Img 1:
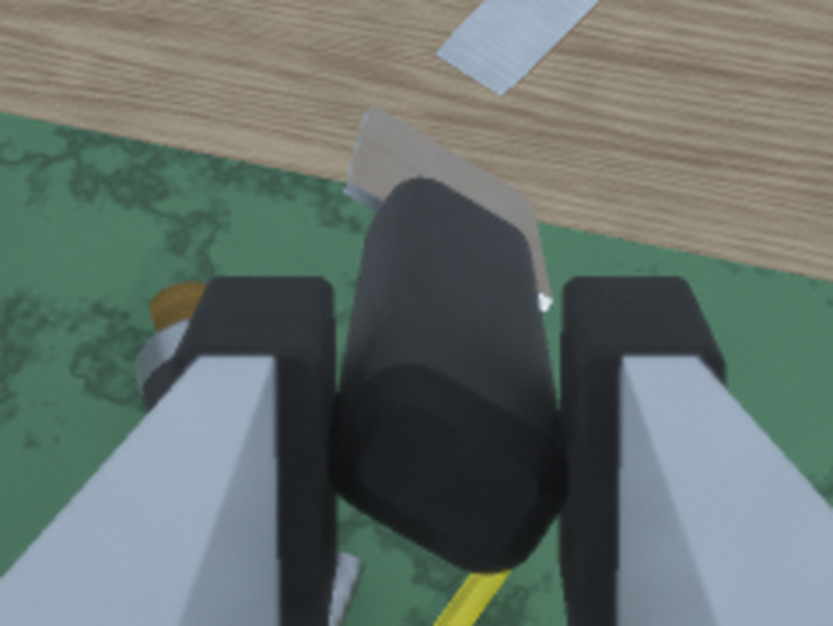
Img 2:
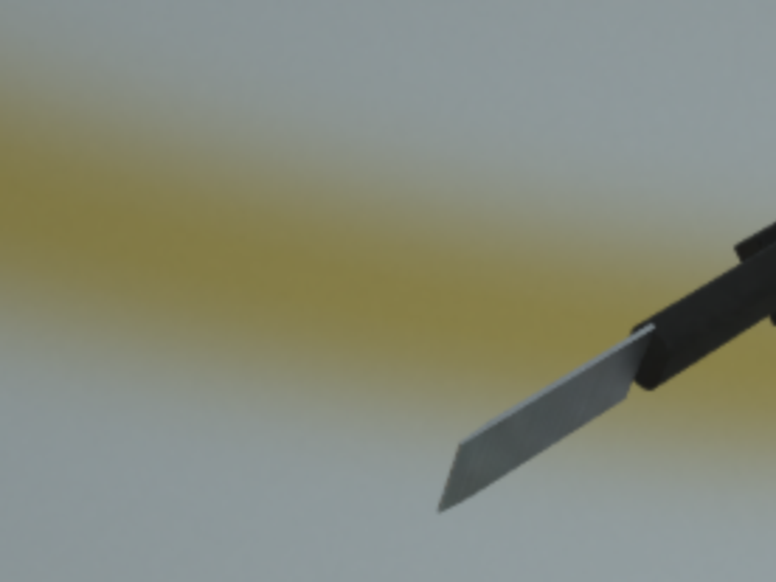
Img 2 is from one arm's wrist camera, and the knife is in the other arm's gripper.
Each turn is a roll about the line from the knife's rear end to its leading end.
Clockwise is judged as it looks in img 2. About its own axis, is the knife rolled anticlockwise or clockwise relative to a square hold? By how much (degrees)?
anticlockwise, 31°
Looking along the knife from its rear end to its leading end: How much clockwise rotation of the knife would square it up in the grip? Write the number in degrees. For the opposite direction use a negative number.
-31
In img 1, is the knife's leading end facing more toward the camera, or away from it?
away
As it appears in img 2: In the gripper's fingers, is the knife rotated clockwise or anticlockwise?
anticlockwise
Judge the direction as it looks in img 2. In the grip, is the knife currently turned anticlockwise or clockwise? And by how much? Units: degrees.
anticlockwise, 31°
